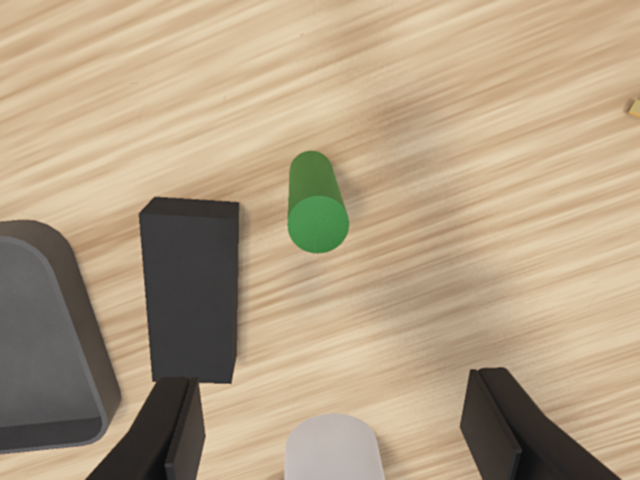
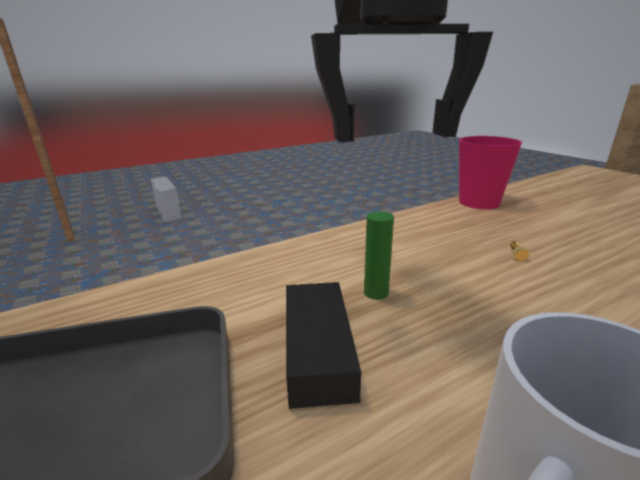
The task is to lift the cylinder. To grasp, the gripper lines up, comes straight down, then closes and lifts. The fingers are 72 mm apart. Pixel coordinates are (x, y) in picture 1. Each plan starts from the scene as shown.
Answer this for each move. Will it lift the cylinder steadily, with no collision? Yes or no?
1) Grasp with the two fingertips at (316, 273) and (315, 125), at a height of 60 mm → Yes
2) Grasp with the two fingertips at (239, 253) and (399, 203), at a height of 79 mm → Yes
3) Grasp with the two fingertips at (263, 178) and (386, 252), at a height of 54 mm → Yes
